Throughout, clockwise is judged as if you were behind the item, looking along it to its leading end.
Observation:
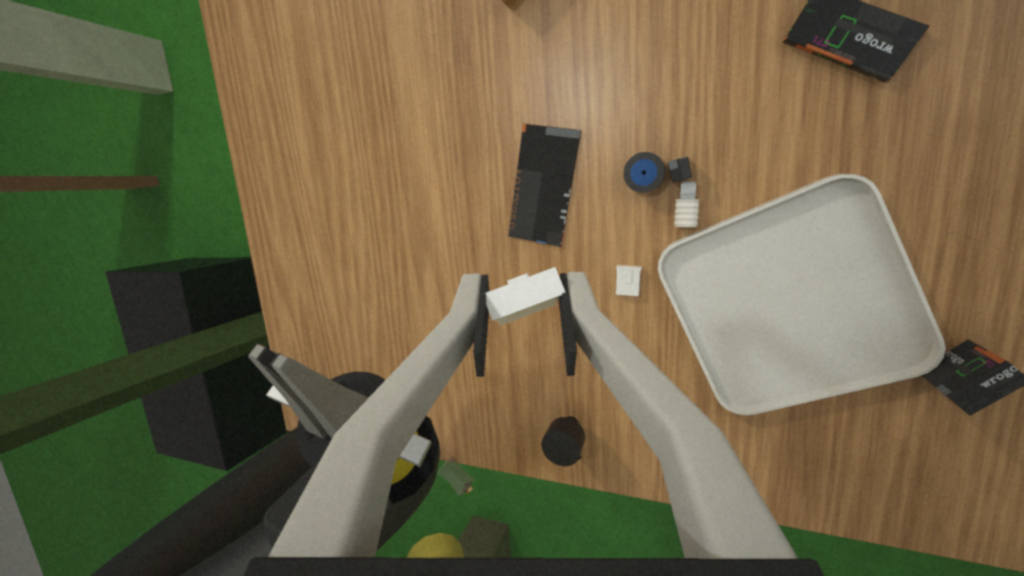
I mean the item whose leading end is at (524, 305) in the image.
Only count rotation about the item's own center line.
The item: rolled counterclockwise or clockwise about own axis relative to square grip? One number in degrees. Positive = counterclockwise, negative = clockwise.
19.9
